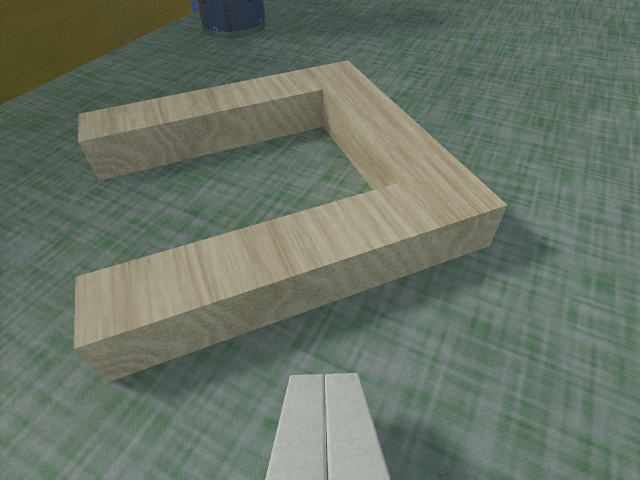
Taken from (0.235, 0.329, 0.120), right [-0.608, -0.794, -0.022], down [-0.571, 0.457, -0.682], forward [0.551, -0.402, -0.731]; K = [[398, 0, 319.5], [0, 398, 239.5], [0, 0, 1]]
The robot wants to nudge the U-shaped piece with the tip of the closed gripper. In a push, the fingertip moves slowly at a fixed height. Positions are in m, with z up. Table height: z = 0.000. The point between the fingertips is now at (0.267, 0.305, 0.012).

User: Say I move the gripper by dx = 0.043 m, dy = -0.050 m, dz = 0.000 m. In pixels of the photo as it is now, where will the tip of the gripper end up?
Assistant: (360, 232)

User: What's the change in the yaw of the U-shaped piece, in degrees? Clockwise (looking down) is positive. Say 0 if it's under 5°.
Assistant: -7

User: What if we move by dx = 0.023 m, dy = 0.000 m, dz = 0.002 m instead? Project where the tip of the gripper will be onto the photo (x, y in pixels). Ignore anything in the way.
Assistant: (278, 343)

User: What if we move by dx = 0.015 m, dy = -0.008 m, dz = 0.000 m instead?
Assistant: (316, 348)

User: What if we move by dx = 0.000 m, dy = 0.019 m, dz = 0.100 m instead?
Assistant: (77, 13)

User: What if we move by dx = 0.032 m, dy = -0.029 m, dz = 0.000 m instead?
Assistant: (334, 278)

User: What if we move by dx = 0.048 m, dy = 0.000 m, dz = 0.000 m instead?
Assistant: (236, 291)
